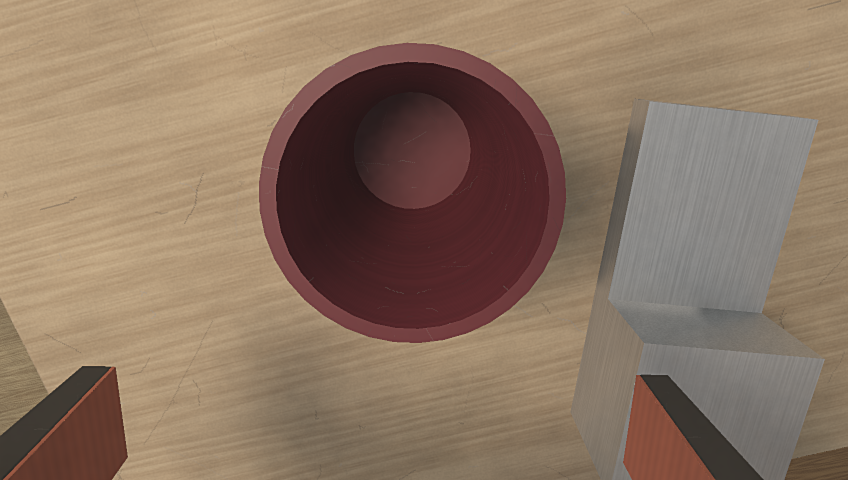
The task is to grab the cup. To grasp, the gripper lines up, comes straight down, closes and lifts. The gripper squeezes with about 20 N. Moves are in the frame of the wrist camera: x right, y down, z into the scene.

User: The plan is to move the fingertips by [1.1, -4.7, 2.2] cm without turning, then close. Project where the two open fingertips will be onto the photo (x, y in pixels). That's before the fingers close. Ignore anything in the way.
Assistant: [209, 200] and [640, 210]

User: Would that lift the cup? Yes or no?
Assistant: Yes

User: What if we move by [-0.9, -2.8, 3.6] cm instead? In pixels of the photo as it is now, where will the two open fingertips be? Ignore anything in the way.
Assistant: [155, 273] and [552, 281]

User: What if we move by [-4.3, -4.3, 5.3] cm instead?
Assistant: [67, 218] and [428, 227]
